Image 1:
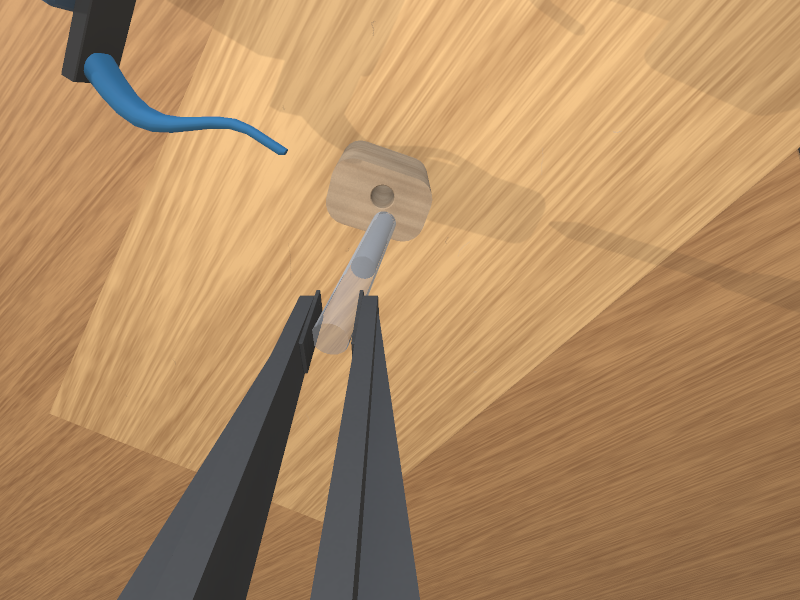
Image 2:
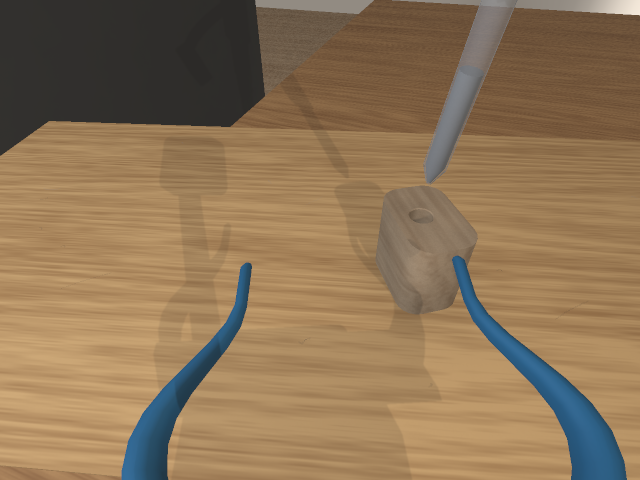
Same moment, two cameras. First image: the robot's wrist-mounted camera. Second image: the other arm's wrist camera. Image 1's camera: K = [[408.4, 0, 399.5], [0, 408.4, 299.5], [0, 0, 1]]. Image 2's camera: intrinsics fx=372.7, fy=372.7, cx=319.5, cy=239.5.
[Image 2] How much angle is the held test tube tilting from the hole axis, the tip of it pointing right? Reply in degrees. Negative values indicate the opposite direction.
-7
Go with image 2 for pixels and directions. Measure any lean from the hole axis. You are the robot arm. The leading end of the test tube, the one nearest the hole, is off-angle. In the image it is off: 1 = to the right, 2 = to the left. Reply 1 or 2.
2
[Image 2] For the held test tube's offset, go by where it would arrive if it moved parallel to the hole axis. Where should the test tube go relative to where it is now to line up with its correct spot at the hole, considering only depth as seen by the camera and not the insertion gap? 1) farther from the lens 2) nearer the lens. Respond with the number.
2
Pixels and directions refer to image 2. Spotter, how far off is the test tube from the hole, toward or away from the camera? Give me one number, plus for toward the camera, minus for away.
-4.6 mm
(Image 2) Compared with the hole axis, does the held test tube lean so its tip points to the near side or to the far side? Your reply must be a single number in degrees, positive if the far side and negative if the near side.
5
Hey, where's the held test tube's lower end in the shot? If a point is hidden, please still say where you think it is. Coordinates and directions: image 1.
(387, 215)
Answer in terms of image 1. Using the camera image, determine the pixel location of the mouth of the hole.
(382, 197)
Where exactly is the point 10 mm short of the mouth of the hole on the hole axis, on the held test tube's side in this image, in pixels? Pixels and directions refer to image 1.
(381, 203)
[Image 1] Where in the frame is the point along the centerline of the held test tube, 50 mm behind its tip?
(366, 261)
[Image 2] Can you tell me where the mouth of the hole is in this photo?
(421, 215)
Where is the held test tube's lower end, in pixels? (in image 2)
(428, 182)
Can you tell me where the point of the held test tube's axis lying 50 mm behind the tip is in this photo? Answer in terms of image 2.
(466, 85)
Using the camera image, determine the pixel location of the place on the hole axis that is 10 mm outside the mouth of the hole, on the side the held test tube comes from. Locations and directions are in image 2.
(425, 199)
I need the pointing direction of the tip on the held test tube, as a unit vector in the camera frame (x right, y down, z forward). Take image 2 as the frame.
[-0.08, 0.65, 0.75]
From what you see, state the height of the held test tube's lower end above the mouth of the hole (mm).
17.3 mm
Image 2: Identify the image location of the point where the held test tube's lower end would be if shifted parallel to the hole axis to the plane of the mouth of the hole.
(422, 210)
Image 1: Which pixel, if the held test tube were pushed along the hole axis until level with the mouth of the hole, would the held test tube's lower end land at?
(388, 203)
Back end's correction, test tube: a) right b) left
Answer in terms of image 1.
a
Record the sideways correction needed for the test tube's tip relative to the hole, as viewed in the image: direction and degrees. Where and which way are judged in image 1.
Left, 8°
